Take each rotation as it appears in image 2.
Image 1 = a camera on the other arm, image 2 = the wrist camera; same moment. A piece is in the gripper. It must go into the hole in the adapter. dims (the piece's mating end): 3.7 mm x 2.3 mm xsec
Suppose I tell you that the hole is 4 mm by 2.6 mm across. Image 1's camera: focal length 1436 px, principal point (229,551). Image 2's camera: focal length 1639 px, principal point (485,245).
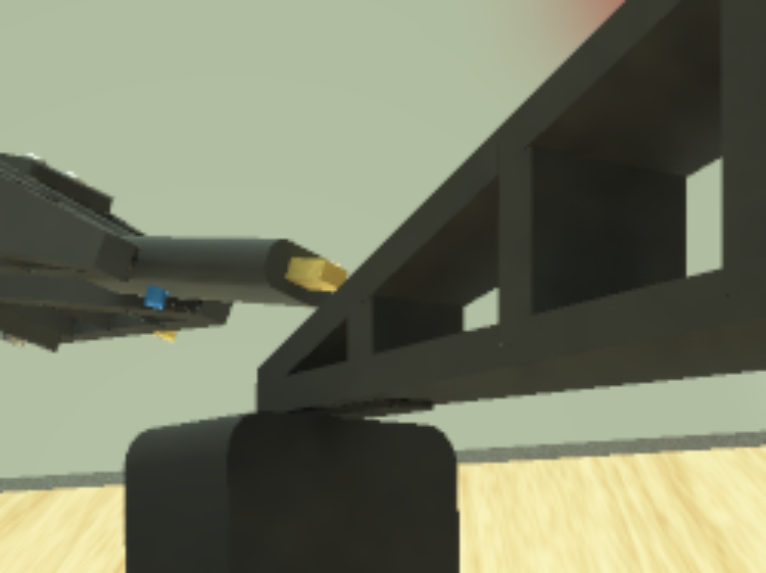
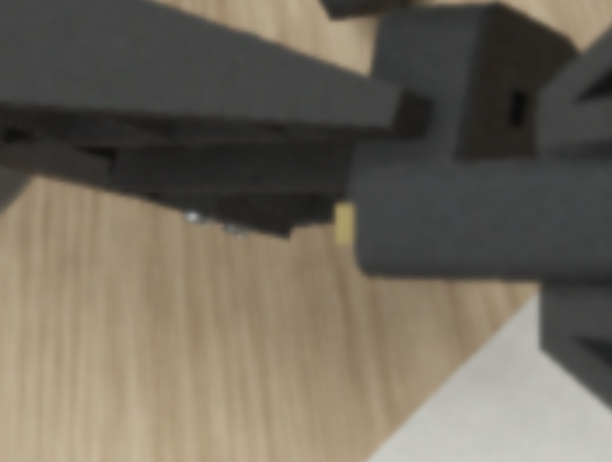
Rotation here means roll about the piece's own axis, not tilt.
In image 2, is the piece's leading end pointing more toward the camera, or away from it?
Away

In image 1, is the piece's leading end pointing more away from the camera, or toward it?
Toward
